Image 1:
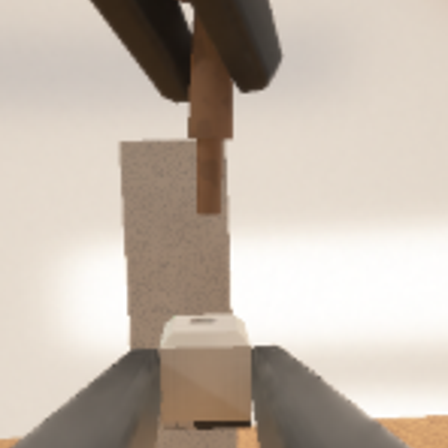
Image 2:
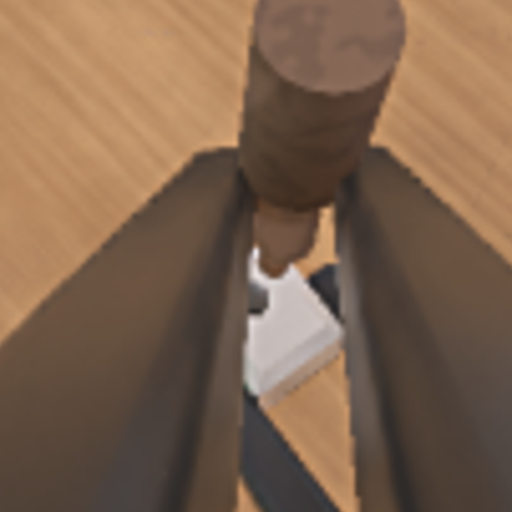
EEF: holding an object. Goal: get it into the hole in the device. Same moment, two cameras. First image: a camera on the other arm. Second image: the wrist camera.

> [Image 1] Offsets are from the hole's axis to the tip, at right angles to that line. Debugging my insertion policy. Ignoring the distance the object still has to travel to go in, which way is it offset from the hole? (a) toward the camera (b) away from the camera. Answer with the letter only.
a

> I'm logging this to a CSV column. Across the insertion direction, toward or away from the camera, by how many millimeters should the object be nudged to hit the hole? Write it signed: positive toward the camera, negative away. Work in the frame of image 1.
-2.0

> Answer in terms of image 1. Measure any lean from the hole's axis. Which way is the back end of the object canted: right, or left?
It's canted right.

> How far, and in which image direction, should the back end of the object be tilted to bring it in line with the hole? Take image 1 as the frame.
3° to the left
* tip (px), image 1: [208, 213]
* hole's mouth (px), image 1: [202, 320]
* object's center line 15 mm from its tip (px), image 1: [210, 118]
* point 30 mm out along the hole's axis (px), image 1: [197, 140]
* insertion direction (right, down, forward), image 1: [0.03, 0.97, 0.25]
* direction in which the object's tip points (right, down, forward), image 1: [-0.02, 0.96, 0.28]
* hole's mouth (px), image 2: [252, 300]
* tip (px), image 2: [273, 262]
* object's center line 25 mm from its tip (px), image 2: [292, 183]
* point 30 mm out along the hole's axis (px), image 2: [254, 223]
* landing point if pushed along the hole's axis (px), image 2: [270, 305]
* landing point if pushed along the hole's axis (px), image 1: [211, 322]
